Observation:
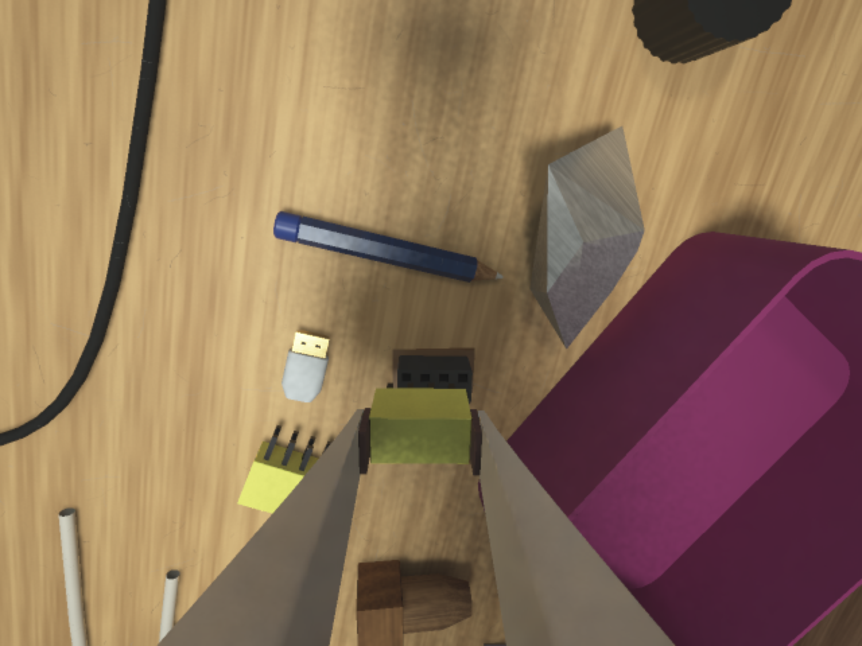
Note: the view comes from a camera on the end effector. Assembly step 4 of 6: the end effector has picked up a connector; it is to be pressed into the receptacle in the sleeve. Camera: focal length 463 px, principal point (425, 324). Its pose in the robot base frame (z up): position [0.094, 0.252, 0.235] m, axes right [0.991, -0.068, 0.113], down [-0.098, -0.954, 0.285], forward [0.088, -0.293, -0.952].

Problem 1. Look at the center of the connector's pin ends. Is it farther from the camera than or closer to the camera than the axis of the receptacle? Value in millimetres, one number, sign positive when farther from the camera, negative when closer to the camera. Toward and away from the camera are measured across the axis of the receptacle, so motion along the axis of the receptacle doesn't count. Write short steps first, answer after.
Leading end at (420, 394), receptacle at (434, 387)
Gap along the axis ≈ 11.4 mm
Pushed straight in, it lands at (420, 383)
Its miss has a component of 4.5 px closer to the camera
Scale that way ≈ 2.18 px/mm
Offset = 4.5 / 2.18 = 2.1 mm
So: -2.1
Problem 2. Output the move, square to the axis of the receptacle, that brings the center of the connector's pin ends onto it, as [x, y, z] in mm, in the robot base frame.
[5.8, -2.2, 0.6]
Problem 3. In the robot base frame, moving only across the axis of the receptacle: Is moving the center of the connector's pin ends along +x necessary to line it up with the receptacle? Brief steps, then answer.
Move right ≈ 5.8 mm, along [1.00, -0.02, 0.09]
Move farther from the camera ≈ 2.1 mm, along [-0.02, -1.00, 0.01]
x: 5.8 × 1.0 + 2.1 × -0.02 = 5.8 mm
So: yes
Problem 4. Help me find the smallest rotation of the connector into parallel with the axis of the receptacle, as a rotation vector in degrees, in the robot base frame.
[0, 1, 0]
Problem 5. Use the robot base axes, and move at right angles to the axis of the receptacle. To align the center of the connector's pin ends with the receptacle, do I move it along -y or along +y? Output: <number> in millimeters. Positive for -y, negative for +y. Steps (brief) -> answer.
Move right ≈ 5.8 mm, along [1.00, -0.02, 0.09]
Move farther from the camera ≈ 2.1 mm, along [-0.02, -1.00, 0.01]
y: 5.8 × -0.02 + 2.1 × -1.0 = -2.2 mm
So: 2.2
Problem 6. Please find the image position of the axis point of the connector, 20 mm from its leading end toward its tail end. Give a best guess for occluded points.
(420, 419)
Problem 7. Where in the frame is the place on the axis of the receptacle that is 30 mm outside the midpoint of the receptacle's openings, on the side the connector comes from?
(437, 421)
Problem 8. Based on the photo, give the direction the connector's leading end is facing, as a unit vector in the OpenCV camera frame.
[-0.01, -0.29, 0.96]
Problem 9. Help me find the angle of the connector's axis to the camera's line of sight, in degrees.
26
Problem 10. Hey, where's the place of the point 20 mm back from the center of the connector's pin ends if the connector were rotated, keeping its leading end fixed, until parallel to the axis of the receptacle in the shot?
(421, 419)
